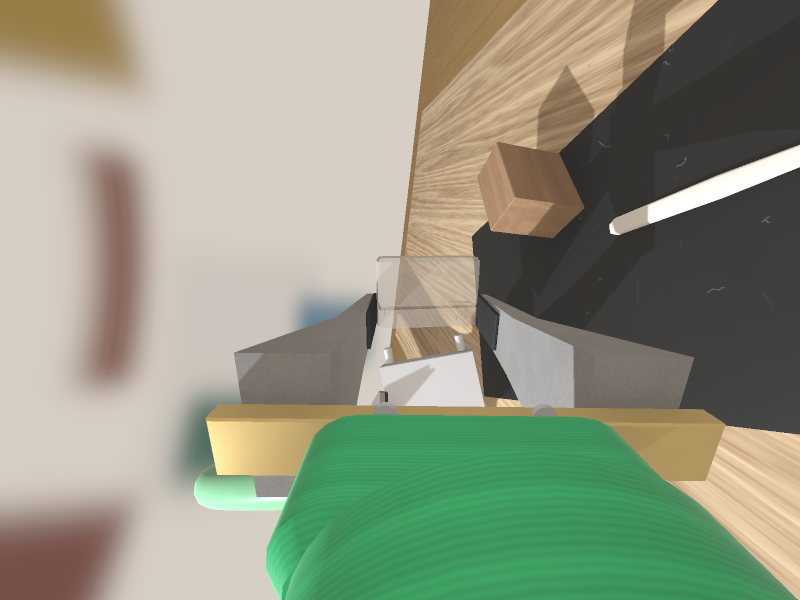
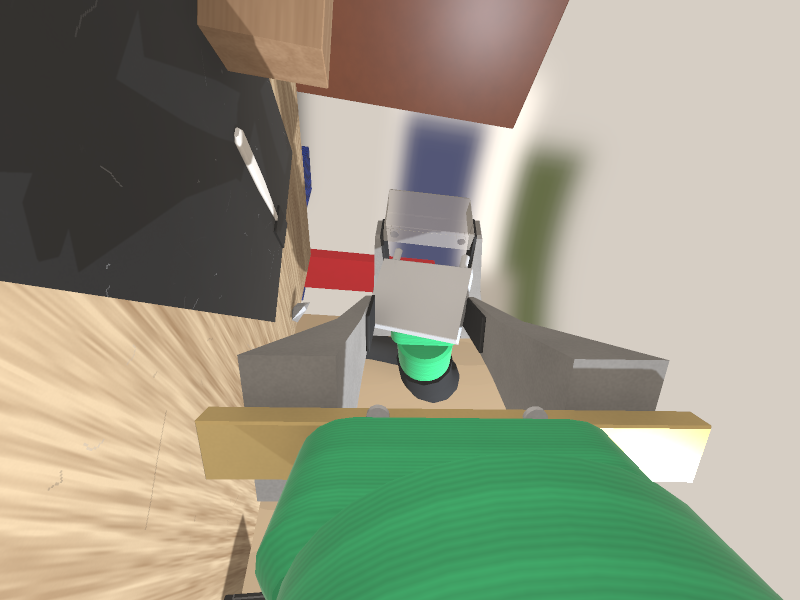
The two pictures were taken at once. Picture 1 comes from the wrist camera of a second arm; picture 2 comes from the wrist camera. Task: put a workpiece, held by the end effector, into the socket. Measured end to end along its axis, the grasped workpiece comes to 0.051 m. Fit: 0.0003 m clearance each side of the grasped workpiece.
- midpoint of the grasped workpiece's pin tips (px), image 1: (421, 341)
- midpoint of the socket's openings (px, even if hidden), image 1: (425, 323)
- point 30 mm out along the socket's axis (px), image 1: (424, 371)
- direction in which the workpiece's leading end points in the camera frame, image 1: [-0.21, -0.98, 0.03]
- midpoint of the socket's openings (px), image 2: (427, 238)
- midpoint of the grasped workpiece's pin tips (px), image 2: (431, 252)
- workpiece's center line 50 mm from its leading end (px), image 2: (409, 331)
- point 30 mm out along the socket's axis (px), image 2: (427, 275)
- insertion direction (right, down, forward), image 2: [0.07, -0.81, 0.58]
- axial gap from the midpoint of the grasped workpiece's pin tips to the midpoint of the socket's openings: 10 mm
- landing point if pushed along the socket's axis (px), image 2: (431, 241)
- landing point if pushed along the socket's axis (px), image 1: (422, 324)

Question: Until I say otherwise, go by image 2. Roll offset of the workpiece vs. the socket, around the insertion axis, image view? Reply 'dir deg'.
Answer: ccw 18

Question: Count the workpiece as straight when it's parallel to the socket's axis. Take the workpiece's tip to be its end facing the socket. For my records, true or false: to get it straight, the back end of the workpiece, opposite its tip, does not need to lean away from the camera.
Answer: True

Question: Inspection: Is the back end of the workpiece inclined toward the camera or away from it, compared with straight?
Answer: The back end is inclined 16° away from the camera.

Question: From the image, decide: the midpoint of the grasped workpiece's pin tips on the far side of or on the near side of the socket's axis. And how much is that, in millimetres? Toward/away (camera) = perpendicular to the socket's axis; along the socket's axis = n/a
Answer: far side, 2 mm

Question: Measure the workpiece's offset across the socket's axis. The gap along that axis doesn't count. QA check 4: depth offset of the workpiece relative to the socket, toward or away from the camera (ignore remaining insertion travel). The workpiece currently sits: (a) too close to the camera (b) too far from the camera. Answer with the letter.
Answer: b

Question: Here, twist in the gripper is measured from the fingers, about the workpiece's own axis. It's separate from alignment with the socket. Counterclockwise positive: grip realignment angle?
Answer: -18°

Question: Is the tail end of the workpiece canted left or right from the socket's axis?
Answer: left

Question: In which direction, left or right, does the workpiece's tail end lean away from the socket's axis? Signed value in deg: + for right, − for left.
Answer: -13

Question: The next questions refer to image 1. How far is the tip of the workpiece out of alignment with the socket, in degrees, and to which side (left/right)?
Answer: 14 degrees, left

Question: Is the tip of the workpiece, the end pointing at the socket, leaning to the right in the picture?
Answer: No
